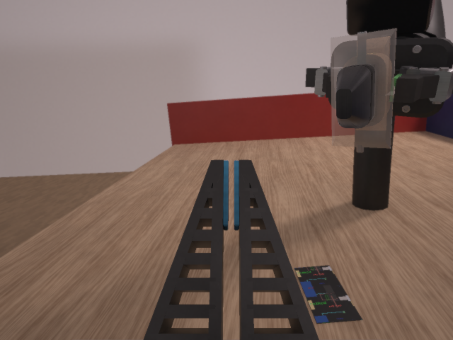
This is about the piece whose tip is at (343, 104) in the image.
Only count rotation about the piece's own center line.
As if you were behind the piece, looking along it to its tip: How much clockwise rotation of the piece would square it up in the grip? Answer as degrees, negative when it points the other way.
-6
